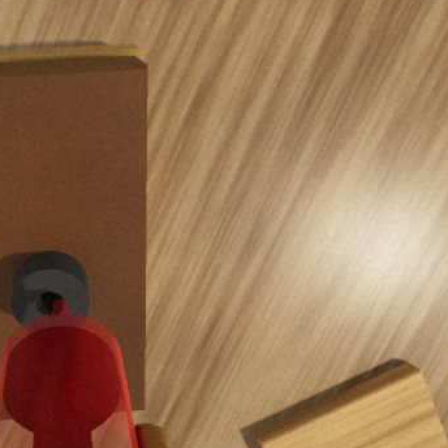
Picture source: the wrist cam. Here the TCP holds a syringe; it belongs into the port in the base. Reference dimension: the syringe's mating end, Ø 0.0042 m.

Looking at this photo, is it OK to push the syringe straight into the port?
Not yet. Shift the syringe 2 mm to the left and 3 mm away from the viewer. Then guide it straight in.
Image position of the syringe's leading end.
(60,305)
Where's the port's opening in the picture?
(50,304)
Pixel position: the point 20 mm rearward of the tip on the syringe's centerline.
(61,358)
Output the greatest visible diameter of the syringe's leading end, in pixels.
14
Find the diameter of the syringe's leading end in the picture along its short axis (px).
12
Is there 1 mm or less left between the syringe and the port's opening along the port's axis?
no
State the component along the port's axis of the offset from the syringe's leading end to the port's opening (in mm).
5
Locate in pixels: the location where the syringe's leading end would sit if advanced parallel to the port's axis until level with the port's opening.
(60,293)
